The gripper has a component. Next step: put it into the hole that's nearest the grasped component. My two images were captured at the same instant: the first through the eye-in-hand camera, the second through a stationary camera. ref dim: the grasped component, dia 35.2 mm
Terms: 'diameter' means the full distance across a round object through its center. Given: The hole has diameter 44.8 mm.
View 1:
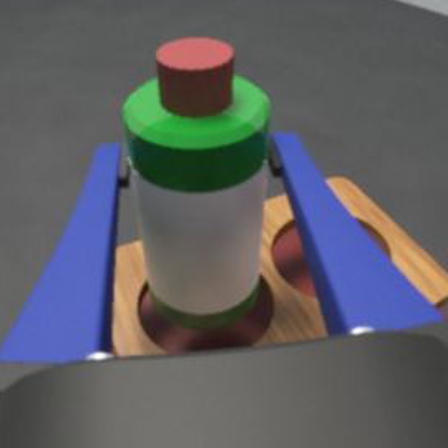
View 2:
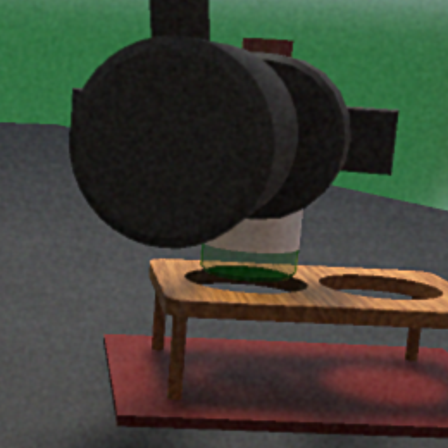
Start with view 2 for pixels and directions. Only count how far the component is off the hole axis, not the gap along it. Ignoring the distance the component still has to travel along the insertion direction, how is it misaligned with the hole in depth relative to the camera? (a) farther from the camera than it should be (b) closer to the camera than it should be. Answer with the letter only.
a
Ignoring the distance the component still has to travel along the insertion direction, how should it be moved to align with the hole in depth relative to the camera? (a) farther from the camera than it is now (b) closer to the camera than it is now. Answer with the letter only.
b
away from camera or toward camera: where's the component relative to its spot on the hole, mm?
away from camera, 4.0 mm
